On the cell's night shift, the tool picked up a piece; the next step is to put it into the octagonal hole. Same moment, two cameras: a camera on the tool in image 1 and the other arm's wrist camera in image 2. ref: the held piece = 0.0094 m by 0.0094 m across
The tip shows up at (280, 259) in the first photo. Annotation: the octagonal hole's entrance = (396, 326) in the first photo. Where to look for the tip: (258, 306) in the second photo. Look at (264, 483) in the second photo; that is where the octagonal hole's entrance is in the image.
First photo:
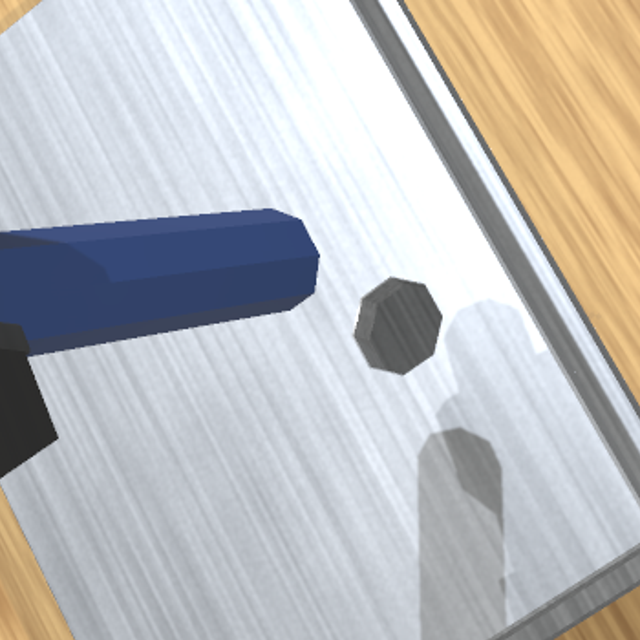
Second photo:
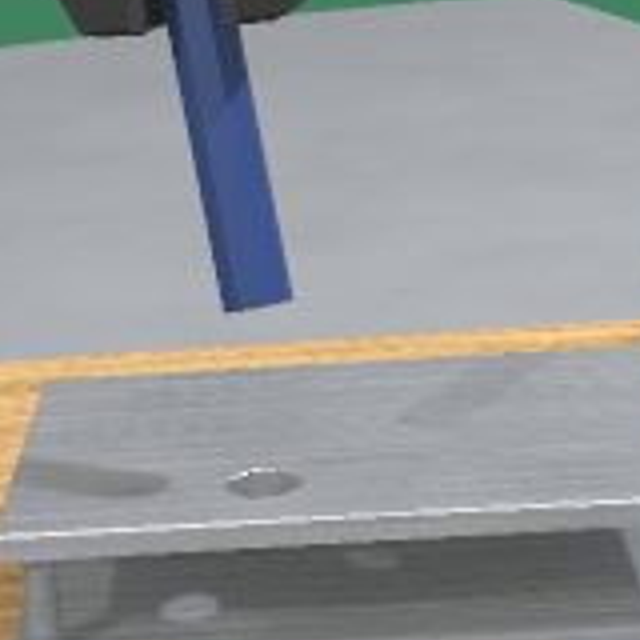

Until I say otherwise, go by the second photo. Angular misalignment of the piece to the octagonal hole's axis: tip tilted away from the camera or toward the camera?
Toward

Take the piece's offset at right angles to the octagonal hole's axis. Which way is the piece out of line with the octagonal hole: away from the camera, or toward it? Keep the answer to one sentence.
It is out of line toward the camera.

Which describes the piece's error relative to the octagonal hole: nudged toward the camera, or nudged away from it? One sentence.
It's nudged toward the camera.

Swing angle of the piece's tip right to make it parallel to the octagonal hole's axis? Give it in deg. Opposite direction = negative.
-7.0
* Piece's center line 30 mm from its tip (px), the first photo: (21, 294)
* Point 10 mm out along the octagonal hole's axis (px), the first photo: (353, 312)
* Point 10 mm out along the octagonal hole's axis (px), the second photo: (259, 417)
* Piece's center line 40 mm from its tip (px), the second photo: (203, 28)
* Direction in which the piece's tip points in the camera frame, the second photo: [0.19, 0.98, 0.07]
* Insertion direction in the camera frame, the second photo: [0.07, 0.92, 0.38]
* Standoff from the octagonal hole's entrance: 27 mm
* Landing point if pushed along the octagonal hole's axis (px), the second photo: (271, 489)
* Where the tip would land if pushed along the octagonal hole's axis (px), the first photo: (409, 305)

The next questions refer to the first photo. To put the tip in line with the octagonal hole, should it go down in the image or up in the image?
Down

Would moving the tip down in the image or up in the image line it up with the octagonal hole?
Down
